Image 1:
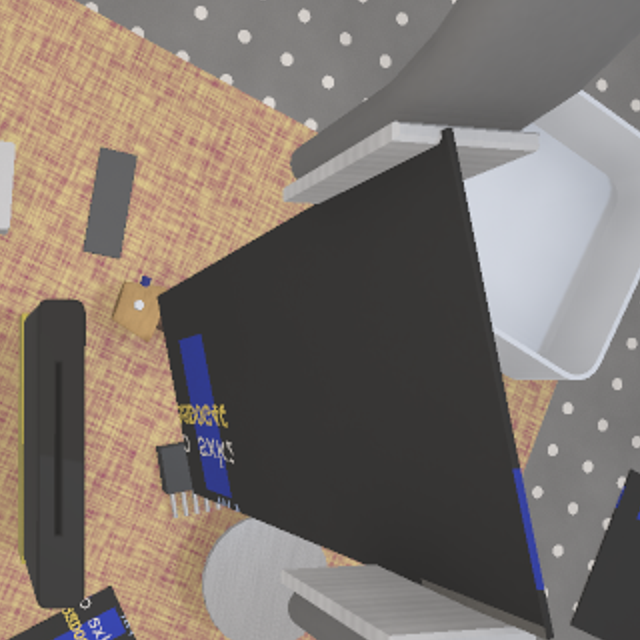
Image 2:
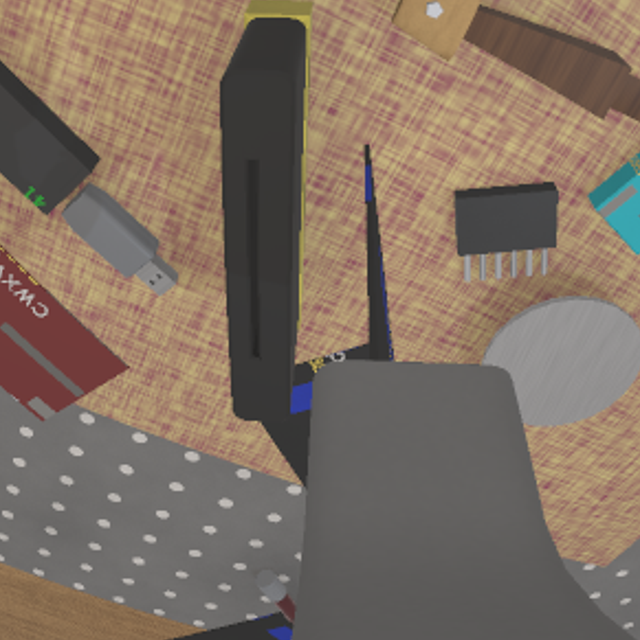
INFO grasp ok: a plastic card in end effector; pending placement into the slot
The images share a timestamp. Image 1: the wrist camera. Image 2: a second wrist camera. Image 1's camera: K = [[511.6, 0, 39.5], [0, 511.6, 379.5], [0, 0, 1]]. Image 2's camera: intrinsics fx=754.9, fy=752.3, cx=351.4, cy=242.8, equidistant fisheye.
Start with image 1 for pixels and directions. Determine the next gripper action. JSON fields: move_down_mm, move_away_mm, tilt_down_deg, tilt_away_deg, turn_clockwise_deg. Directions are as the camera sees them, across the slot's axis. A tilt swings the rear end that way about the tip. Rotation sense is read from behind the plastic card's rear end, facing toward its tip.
{"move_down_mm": 25.9, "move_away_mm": -20.4, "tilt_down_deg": 2, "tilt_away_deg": 1, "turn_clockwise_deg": 10}
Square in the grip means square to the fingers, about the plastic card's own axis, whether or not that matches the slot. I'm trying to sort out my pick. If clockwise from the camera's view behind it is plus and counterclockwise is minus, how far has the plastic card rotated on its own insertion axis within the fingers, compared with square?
-10.2°
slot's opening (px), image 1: [58, 449]
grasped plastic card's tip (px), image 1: [176, 394]
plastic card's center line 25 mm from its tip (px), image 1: [220, 392]
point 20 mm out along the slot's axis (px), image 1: [70, 458]
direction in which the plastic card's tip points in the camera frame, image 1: [-0.13, 0.04, 0.99]
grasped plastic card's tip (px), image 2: [382, 278]
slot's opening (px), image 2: [253, 268]
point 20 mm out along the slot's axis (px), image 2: [243, 321]
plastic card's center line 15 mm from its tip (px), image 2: [385, 325]
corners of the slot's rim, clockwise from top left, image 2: [248, 163], [256, 164], [258, 356], [251, 356]
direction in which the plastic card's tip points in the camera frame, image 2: [0.01, -0.49, 0.87]
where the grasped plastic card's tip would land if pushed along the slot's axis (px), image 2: [378, 205]
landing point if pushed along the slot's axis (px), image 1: [141, 391]
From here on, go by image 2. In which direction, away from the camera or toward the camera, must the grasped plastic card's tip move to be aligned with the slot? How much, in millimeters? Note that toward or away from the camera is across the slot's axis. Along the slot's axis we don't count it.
away, 19.3 mm
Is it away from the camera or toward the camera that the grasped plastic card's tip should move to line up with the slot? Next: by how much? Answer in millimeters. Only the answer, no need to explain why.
away, 19.3 mm
